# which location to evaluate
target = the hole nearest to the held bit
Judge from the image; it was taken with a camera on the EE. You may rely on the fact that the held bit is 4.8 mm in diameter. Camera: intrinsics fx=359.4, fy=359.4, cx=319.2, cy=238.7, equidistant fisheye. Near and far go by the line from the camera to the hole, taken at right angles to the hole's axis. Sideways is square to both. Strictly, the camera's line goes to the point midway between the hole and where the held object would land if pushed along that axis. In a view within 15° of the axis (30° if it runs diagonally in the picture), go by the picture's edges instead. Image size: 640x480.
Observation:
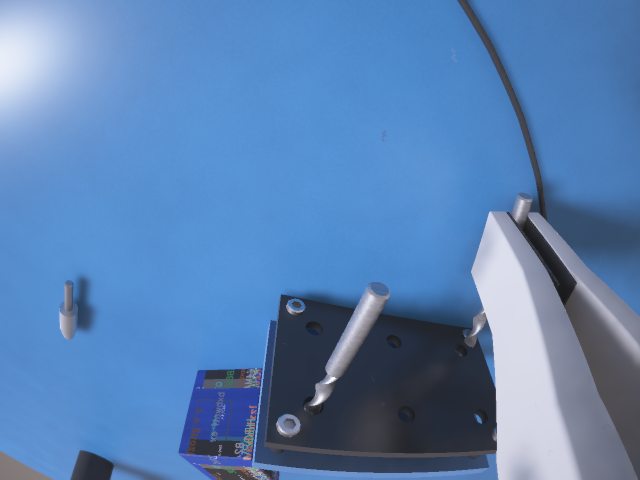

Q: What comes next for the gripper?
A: Tilt the held bit's tail end 11° right and 12° farther from the camera, pivoting on its leading end. Shift the held bit 0.6 mm left and 0.7 mm closer to the camera. Then slide it straight in.
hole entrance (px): (461, 350)
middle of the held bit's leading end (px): (468, 343)
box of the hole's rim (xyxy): [454, 344, 467, 356]
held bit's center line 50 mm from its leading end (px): (512, 235)
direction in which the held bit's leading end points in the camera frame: [0.00, 0.81, 0.59]

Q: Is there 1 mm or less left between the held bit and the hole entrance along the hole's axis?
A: no
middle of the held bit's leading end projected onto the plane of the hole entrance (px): (462, 350)
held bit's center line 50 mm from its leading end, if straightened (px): (546, 240)
